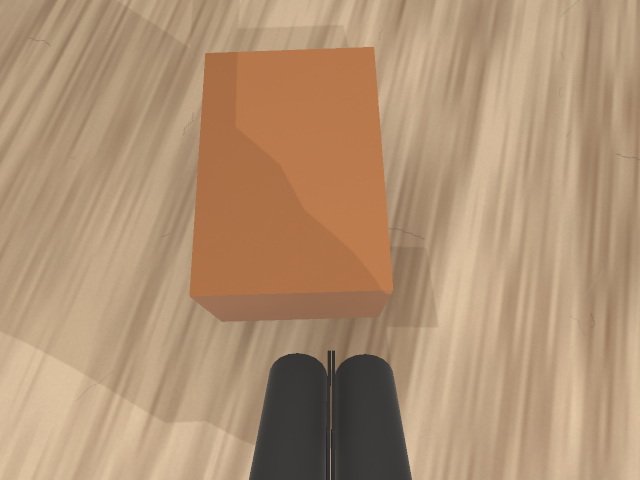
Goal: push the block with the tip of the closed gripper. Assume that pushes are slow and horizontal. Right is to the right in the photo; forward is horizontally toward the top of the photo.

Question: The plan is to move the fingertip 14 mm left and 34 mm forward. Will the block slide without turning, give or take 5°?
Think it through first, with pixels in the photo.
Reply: The push goes from (331, 391) to (275, 254).
In the photo, it goes mostly up.
The center of mass is at (295, 189). Projected to the push's height, it's at (294, 184).
The push's line passes left of the center of mass.
Pushing up, left of the center of mass, turns it clockwise.
Answer: No
